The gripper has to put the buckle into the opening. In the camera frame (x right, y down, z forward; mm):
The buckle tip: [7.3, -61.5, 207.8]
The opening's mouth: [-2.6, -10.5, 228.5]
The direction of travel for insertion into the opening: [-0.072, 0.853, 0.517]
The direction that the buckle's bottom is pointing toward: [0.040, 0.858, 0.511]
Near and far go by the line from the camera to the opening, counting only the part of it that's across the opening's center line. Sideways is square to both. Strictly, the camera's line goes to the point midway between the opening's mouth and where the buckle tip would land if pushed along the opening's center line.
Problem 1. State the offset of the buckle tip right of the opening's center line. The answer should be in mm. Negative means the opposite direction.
+5.6
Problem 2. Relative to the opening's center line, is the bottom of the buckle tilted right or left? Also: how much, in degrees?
right, 6°
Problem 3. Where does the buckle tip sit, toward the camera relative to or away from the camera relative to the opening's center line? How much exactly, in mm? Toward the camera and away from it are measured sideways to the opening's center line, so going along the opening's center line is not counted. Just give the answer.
away, 9.0 mm
